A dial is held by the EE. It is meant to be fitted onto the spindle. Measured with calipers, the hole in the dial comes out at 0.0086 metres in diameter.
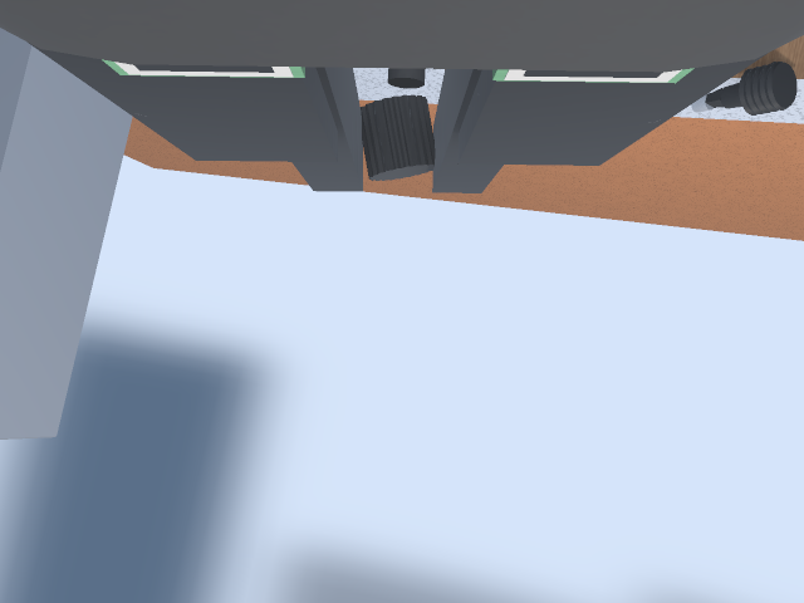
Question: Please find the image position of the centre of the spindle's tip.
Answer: (406, 83)
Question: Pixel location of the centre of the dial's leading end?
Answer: (392, 105)
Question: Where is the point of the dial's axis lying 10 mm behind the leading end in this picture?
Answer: (399, 149)
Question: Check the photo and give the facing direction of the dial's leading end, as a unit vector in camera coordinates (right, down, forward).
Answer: [-0.18, -0.98, -0.03]
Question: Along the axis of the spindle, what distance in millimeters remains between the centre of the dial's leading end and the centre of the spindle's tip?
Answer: 5 mm
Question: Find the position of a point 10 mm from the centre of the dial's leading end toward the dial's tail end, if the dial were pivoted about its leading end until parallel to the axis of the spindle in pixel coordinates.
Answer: (389, 150)
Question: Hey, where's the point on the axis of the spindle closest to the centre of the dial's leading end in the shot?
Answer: (404, 106)
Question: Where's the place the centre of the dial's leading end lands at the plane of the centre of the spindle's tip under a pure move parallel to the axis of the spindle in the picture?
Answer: (393, 82)
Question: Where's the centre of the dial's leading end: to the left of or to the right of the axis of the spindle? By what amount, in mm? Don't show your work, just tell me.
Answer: 3 mm left
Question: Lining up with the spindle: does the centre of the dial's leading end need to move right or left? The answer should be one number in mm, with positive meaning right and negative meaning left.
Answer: 3
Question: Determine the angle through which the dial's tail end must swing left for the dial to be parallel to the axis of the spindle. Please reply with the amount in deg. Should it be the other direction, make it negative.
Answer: 14
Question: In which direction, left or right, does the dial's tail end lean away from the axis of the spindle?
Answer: right
